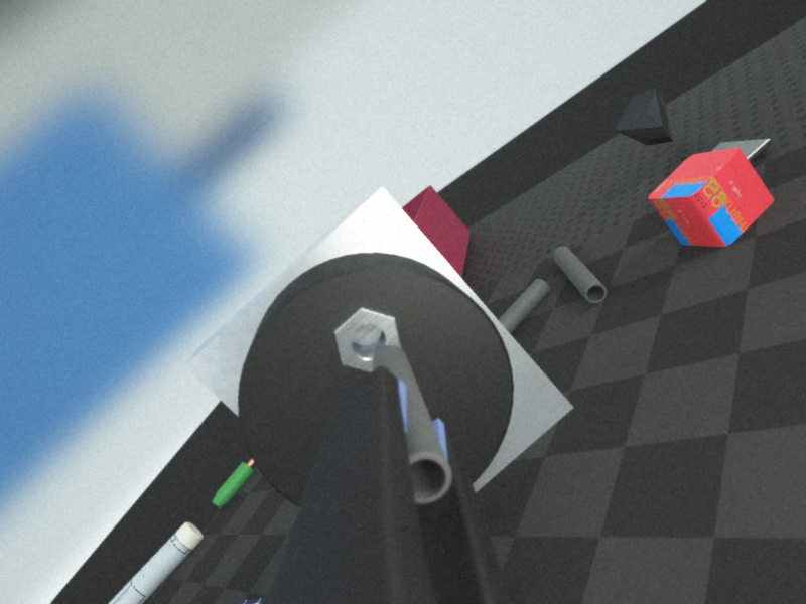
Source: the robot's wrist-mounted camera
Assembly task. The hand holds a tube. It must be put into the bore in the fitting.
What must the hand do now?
Move the tube 4 mm left and 6 mm towards the camera. Then slide it straight in.
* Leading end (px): [389, 361]
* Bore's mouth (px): [368, 342]
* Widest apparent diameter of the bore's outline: 36 px
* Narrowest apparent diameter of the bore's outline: 34 px
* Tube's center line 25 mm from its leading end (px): [399, 395]
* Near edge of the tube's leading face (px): [384, 346]
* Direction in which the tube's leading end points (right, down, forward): [-0.11, -0.20, 0.97]
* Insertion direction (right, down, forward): [-0.13, -0.20, 0.97]
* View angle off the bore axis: 17.0°
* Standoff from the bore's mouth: 3 mm
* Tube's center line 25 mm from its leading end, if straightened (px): [401, 395]
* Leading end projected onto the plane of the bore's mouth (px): [388, 358]
